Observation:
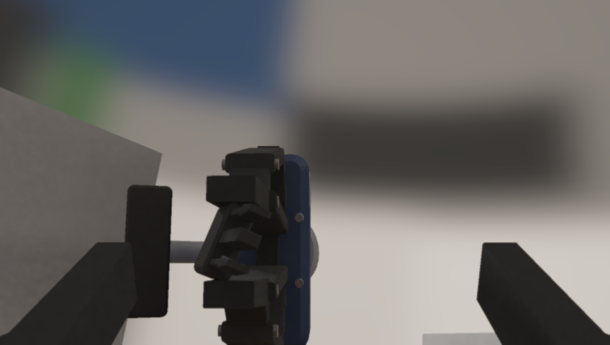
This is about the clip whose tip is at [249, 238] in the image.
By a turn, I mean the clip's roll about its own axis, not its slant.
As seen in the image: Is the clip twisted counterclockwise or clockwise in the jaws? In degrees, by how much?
clockwise, 22°

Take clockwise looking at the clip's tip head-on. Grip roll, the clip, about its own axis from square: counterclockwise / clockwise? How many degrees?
clockwise, 22°
